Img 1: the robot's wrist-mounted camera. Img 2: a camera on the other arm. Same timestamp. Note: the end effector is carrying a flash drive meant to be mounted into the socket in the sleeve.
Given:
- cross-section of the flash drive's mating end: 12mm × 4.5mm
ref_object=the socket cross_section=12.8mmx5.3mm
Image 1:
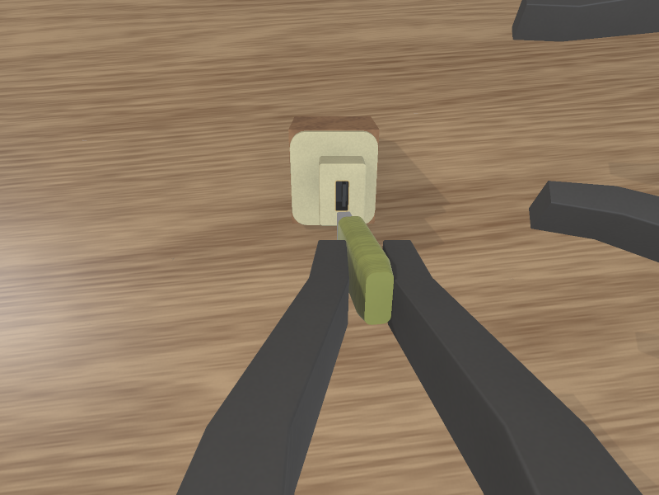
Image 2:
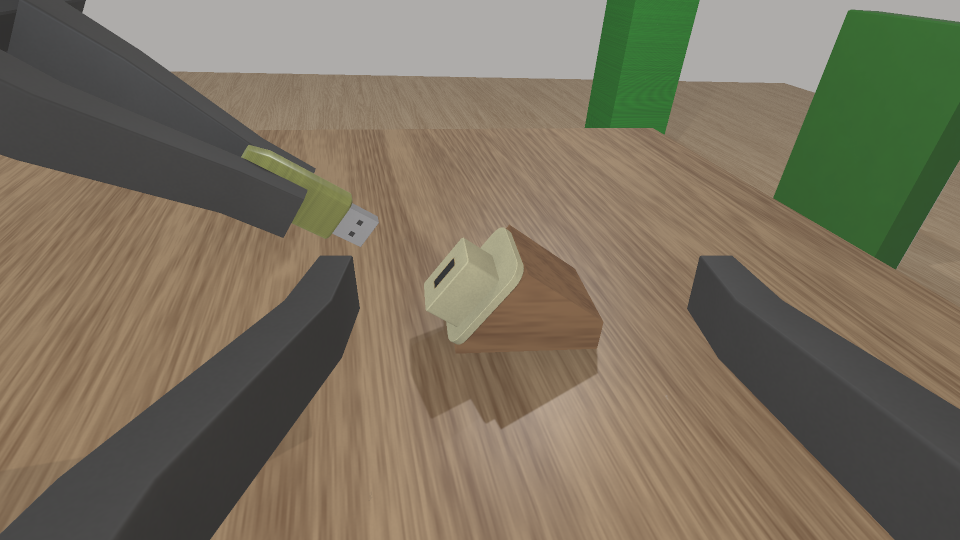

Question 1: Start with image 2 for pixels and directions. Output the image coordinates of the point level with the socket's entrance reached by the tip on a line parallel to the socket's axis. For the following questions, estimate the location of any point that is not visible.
[442, 274]

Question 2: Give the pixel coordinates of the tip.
[369, 231]

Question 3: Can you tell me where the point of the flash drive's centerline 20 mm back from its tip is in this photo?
[317, 206]

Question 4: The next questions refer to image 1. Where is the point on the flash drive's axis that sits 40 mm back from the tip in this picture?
[371, 285]

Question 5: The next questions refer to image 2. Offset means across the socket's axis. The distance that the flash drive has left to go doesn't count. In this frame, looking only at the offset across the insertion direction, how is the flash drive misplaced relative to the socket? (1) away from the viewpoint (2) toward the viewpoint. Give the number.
1

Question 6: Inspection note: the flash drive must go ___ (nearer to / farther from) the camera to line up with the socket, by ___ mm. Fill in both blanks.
Nearer to, 1 mm

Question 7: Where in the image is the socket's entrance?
[444, 273]

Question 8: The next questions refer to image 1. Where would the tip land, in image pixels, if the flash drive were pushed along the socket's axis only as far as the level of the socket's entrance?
[340, 198]

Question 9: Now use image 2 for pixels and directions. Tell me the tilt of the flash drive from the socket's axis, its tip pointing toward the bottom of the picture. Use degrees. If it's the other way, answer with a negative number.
-3

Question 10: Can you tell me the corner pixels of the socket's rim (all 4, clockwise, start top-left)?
[453, 257], [454, 264], [434, 288], [434, 281]

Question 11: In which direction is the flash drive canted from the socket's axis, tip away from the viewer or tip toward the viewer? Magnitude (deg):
Away, 8°

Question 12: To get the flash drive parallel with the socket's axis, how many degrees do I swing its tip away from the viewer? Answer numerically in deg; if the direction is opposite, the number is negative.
-8

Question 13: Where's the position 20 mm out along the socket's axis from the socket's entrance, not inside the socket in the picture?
[400, 247]

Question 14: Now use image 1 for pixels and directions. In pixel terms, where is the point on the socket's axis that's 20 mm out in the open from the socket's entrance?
[343, 213]

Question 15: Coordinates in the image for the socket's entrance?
[342, 196]

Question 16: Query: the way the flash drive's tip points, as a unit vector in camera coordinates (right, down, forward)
[-0.15, -0.42, 0.90]

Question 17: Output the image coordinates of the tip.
[343, 228]

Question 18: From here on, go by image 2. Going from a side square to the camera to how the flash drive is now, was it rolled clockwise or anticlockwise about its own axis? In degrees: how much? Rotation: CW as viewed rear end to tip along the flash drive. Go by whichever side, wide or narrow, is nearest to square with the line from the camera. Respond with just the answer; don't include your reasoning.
Clockwise, 27°

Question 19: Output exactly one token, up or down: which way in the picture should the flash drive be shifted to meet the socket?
up

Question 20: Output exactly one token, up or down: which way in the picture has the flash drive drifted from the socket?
down

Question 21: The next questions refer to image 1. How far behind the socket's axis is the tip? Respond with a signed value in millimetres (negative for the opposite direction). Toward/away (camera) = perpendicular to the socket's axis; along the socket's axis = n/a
1

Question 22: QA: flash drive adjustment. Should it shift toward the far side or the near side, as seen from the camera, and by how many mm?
Near side, 1 mm
